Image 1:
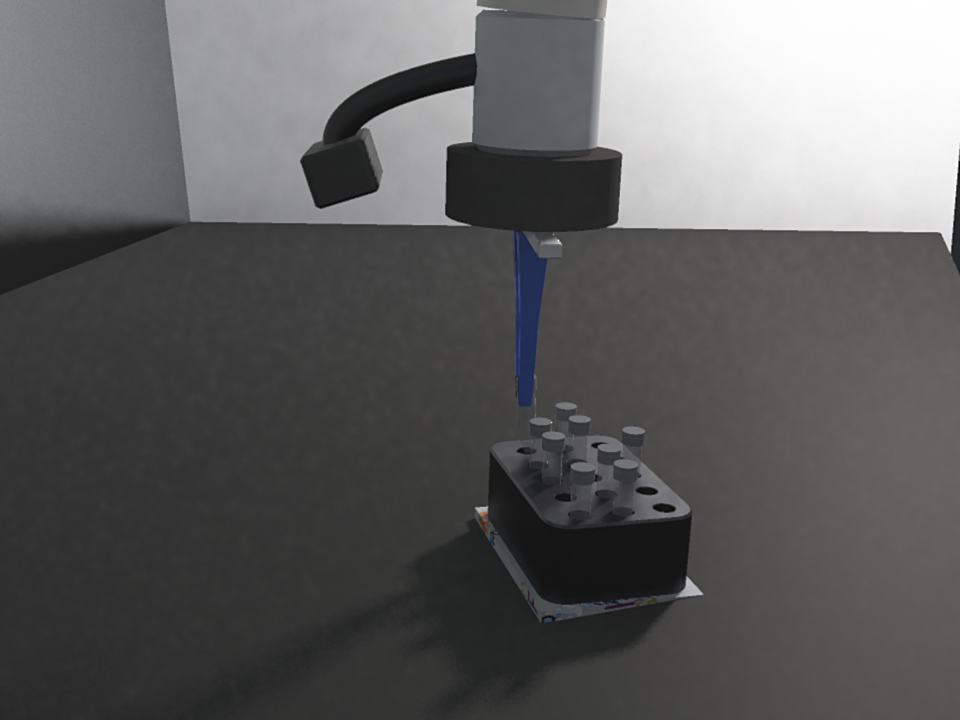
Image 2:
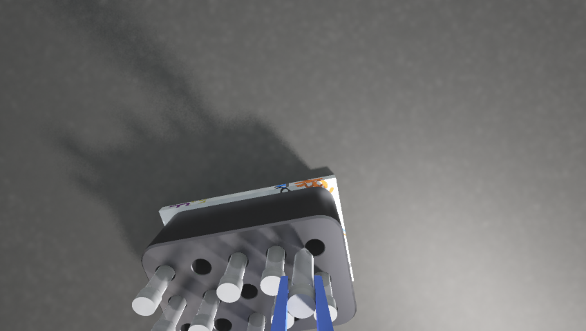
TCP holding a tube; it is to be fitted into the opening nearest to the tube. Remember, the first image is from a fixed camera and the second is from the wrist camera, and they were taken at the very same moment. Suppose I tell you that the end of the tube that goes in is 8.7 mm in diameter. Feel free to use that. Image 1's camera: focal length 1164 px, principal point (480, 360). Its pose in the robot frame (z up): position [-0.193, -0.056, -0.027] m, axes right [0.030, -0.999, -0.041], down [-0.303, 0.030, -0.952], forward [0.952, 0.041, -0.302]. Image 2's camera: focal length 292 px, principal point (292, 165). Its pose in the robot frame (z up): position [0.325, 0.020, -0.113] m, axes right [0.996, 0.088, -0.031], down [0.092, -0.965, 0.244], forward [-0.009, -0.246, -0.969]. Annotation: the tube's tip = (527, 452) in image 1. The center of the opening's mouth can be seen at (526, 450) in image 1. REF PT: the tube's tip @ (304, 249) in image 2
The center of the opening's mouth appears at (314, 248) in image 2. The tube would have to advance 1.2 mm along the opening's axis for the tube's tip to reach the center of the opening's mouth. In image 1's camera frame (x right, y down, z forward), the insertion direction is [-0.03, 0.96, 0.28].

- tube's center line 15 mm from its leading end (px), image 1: (527, 423)
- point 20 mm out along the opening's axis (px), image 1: (528, 412)
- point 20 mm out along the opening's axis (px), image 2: (317, 275)
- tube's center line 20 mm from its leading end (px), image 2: (303, 274)
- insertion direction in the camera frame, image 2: [0.02, -0.31, 0.95]
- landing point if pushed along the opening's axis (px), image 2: (304, 248)
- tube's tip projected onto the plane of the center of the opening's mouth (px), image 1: (527, 454)
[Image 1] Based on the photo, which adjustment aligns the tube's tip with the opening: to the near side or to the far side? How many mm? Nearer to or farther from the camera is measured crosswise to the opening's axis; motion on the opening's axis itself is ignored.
5 mm to the far side
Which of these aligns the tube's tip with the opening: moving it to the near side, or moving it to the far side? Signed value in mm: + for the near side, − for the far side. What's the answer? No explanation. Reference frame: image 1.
-5
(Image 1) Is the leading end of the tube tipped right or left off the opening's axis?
right
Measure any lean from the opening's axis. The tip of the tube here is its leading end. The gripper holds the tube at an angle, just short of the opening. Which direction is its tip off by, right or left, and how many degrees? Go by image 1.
Right, 4 degrees
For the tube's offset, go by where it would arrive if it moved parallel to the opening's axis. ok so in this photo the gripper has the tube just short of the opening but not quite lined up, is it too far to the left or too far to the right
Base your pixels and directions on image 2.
too far to the left
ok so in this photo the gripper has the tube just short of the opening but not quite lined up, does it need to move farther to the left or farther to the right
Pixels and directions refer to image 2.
farther to the right
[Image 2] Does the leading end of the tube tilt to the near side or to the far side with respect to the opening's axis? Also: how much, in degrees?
5° to the far side
